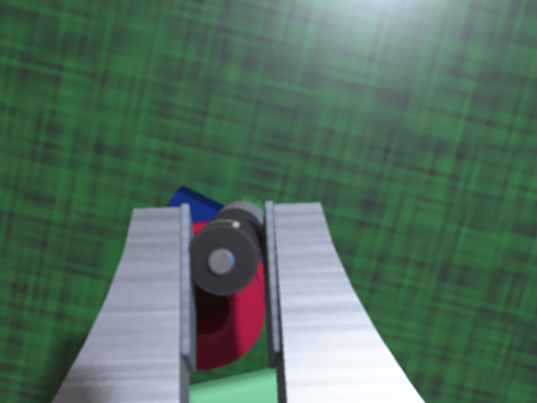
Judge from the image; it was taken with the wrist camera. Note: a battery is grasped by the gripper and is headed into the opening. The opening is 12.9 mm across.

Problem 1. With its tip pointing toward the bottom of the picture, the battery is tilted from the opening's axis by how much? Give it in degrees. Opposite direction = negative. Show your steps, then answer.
Tip at (245, 220)
30 mm back along its center line: (231, 243)
If it were straight, that would be at (251, 242)
The difference has a component of 1.8 px toward the bottom of the picture
At about 5.95 px/mm, that's 1.8 / 5.95 = 0.3 mm
Its back end leans asin(0.3 / 30) = 1° that way, so its tip points toward the top of the picture
Final answer: -1
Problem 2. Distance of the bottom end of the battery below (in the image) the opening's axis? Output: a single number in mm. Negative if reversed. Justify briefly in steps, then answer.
Tip at (245, 220), opening at (202, 310)
Gap along the axis ≈ 6.6 mm
Pushed straight in, it lands at (244, 216)
Its miss has a component of 93.7 px toward the top of the picture
Scale that way ≈ 4.28 px/mm
Offset = 93.7 / 4.28 = 21.9 mm
Final answer: -21.9
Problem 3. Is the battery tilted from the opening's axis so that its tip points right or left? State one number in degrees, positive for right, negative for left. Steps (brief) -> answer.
Tip at (245, 220)
30 mm back along its center line: (231, 243)
If it were straight, that would be at (251, 242)
The difference has a component of 19.8 px left
At about 6.02 px/mm, that's 19.8 / 6.02 = 3.3 mm
Its back end leans asin(3.3 / 30) = 6° that way, so its tip points right
Final answer: 6
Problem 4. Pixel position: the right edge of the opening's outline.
(229, 310)
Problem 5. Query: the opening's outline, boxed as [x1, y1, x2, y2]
[174, 283, 229, 337]
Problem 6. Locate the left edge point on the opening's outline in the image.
(174, 310)
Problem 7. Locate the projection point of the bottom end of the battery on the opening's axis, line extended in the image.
(201, 318)
